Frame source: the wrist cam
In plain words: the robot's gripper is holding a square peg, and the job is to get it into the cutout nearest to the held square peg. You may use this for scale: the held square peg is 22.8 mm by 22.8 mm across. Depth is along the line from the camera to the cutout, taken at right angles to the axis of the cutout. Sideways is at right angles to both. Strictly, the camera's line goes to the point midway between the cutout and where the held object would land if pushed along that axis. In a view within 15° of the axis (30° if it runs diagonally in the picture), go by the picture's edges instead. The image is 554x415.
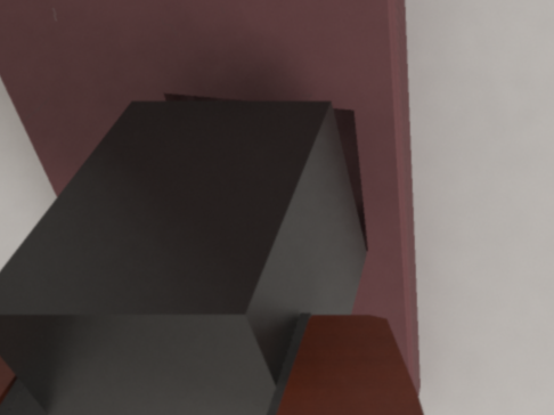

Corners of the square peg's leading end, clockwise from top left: x=131, y=100, x=331, y=100, x=366, y=253, x=200, y=253
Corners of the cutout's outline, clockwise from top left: x=163, y=93, x=354, y=110, x=368, y=251, x=207, y=239
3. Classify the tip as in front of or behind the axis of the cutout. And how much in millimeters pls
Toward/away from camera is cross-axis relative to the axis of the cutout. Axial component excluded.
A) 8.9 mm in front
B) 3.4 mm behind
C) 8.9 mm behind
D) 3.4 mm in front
D
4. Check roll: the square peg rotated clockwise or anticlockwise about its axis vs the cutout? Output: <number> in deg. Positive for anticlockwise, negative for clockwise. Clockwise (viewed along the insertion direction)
5.7
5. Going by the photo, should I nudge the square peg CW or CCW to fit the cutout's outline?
Nudge it 5.7° CW.
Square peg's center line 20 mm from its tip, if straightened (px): x=209, y=294
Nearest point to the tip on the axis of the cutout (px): x=262, y=207
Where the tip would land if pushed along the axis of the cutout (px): x=272, y=156
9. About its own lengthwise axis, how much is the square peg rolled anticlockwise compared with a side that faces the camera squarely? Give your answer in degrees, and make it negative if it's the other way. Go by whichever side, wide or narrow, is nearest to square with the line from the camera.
33.9
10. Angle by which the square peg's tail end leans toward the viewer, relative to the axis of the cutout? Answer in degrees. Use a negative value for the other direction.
0.0
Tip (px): x=259, y=184
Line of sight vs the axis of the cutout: 39.3°
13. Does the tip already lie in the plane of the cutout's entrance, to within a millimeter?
No
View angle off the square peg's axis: 40.1°
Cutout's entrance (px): x=275, y=179
